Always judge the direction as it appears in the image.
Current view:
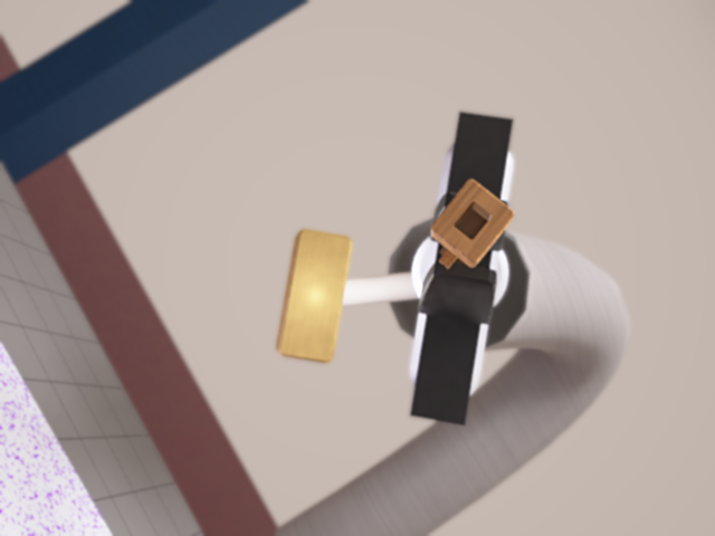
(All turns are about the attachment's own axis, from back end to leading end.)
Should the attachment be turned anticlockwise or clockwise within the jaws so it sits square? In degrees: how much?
Anticlockwise, 30°
